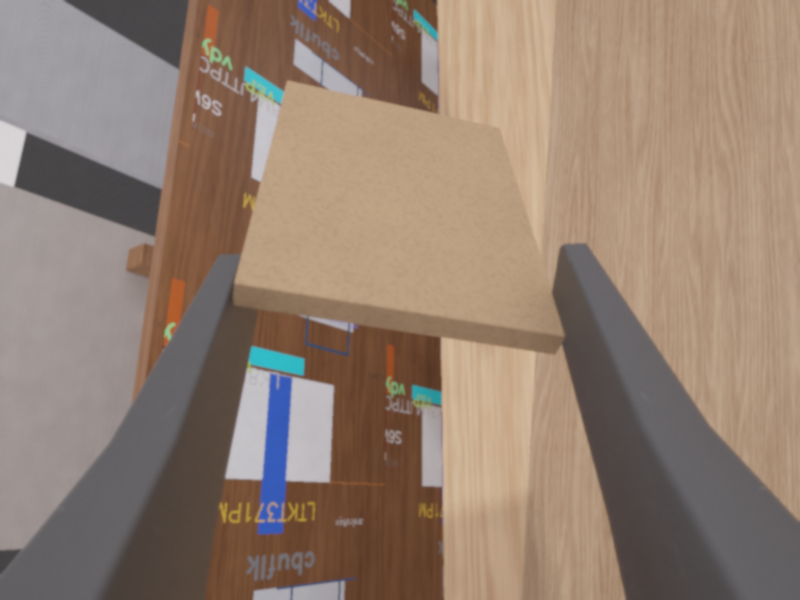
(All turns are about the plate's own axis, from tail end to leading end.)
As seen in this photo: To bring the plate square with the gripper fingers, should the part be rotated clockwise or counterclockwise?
Counterclockwise

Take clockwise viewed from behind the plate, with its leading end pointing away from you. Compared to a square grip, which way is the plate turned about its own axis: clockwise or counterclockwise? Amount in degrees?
Clockwise, 16 degrees

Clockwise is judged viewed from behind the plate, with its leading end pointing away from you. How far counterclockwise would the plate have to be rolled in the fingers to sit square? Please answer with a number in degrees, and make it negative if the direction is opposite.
16

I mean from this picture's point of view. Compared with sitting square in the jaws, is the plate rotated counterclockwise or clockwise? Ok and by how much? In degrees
Clockwise, 16 degrees
